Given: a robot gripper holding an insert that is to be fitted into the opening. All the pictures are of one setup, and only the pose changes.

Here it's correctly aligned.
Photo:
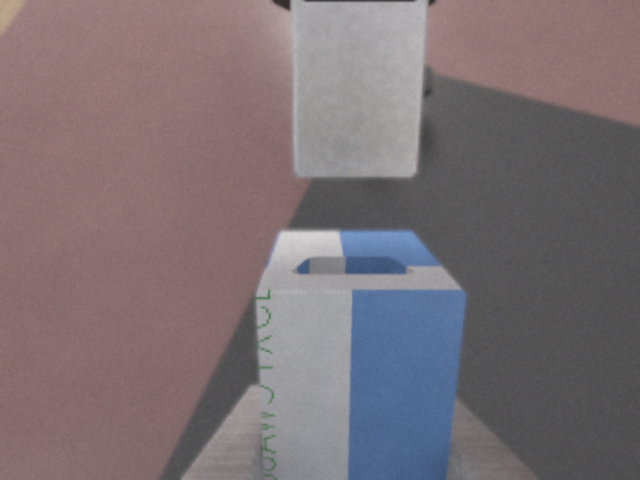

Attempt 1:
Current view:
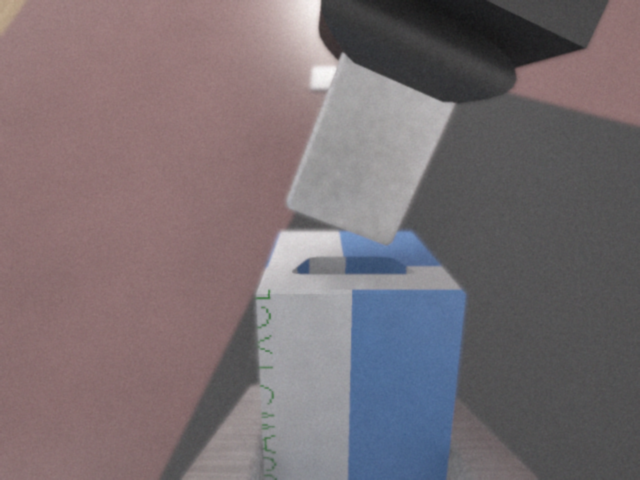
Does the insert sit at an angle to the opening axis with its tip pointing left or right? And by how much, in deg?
Left, 22°

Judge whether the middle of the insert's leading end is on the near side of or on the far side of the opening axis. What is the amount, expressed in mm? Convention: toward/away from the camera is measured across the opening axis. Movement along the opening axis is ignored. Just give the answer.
Far side, 2.1 mm

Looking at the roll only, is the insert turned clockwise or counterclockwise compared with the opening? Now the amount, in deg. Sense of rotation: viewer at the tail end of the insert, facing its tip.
Counterclockwise, 2°

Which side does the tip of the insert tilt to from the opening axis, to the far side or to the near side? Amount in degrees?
Near side, 2°

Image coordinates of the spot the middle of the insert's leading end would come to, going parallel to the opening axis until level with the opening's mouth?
[336, 260]

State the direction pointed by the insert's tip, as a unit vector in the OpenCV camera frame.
[-0.37, 0.90, 0.24]

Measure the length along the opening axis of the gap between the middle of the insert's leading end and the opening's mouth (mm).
7.2 mm

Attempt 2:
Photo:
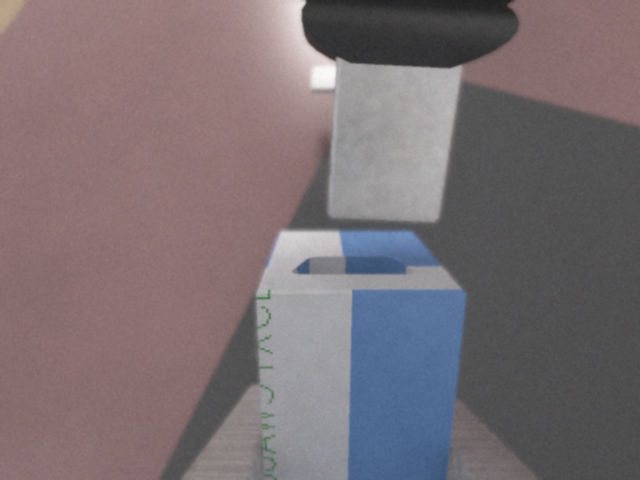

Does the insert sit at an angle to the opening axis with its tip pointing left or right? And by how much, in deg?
Left, 3°

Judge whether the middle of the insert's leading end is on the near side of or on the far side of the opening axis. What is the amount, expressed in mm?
Far side, 4.8 mm

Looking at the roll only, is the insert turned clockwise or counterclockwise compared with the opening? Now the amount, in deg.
Counterclockwise, 1°

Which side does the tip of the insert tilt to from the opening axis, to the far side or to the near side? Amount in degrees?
Far side, 4°

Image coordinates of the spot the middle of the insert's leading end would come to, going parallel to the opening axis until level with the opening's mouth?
[378, 257]

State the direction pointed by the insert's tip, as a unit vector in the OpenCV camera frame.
[-0.05, 0.94, 0.34]

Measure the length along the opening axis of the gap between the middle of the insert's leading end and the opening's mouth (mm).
8.3 mm

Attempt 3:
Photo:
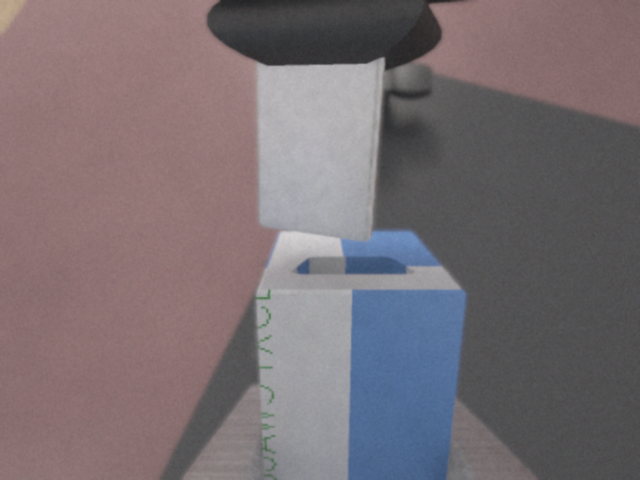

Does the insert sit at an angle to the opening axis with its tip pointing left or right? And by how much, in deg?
Left, 2°

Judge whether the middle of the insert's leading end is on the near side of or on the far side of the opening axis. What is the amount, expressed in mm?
Near side, 3.1 mm

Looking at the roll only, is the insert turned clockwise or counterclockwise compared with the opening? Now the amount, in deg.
Clockwise, 23°

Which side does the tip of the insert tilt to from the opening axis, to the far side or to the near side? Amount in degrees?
0°

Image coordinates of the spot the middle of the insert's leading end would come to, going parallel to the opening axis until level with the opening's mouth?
[319, 270]

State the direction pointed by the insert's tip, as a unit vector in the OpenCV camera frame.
[-0.04, 0.96, 0.27]

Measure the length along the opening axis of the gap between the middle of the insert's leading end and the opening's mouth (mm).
7.4 mm

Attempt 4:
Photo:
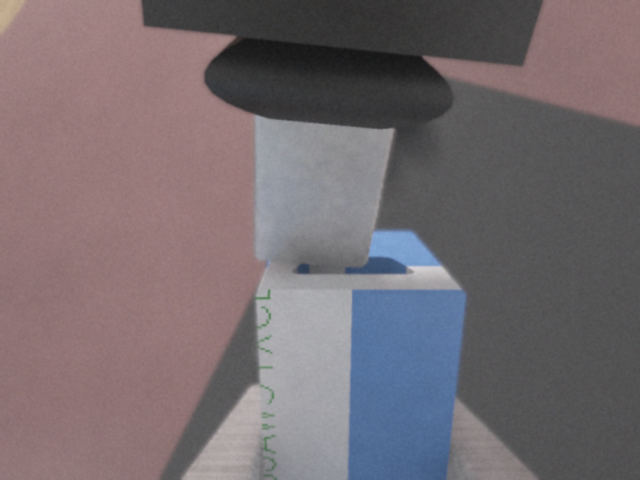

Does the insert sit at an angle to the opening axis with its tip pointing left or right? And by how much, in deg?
Left, 6°

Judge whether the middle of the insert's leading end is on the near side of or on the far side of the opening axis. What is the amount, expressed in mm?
Far side, 1.3 mm

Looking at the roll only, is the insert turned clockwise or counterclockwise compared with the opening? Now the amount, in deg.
Counterclockwise, 1°

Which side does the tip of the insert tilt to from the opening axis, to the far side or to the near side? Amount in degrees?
Far side, 19°

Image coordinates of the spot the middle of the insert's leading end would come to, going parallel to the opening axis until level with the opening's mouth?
[310, 262]

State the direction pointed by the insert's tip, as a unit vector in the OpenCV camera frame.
[-0.10, 0.82, 0.56]

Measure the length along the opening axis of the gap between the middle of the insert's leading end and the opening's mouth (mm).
2.2 mm

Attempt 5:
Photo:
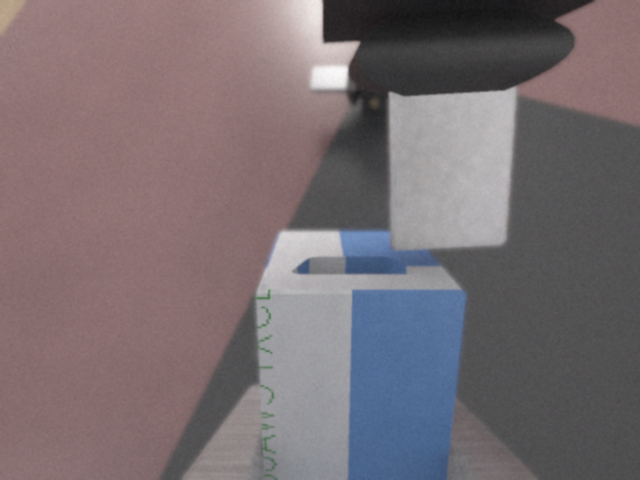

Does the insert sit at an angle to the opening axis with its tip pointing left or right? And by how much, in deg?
Right, 3°

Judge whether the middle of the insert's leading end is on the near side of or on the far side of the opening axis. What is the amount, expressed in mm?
Far side, 4.4 mm

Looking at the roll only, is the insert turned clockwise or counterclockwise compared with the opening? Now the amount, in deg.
0°

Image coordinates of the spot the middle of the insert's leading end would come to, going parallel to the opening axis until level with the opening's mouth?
[440, 262]

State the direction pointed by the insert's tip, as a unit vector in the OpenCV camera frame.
[0.05, 0.96, 0.27]

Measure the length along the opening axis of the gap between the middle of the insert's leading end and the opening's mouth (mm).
3.9 mm

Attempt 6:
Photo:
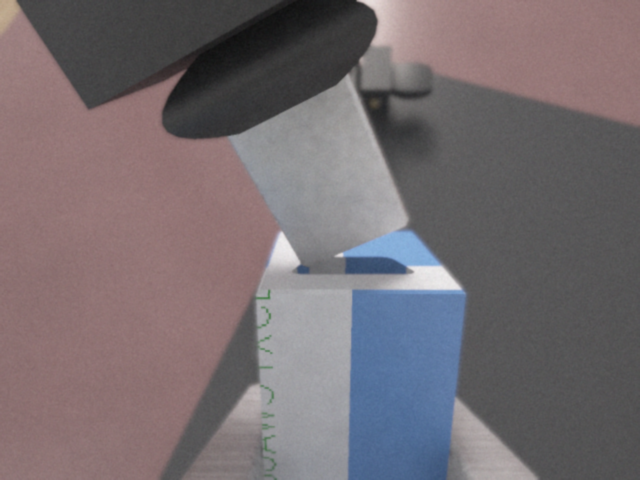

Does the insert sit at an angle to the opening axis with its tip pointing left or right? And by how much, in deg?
Right, 24°

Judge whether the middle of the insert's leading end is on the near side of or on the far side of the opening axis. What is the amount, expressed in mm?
Far side, 0.4 mm

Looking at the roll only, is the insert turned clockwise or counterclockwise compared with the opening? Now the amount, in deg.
Clockwise, 2°

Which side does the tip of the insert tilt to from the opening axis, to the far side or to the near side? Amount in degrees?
Far side, 15°

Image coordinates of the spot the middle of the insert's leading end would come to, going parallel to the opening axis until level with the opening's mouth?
[353, 264]

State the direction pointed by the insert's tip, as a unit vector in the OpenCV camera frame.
[0.43, 0.79, 0.43]

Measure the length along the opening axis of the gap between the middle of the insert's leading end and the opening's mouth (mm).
5.1 mm

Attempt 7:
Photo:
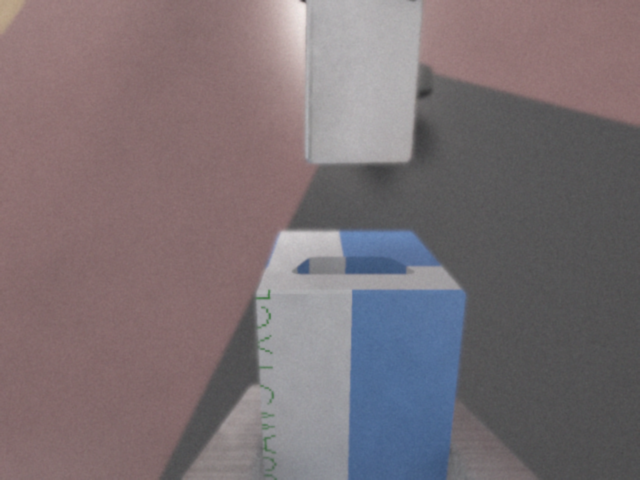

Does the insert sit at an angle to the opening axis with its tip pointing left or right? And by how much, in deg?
Left, 1°

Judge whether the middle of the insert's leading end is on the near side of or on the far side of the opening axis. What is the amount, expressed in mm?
Far side, 3.3 mm

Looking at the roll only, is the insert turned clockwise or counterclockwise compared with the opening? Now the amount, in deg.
Counterclockwise, 22°

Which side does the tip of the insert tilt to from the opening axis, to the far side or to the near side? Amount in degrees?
0°

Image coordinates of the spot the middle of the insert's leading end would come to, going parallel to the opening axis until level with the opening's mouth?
[349, 258]

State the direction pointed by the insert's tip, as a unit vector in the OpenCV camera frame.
[-0.02, 0.96, 0.27]

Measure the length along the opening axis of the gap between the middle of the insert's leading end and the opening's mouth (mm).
17.8 mm
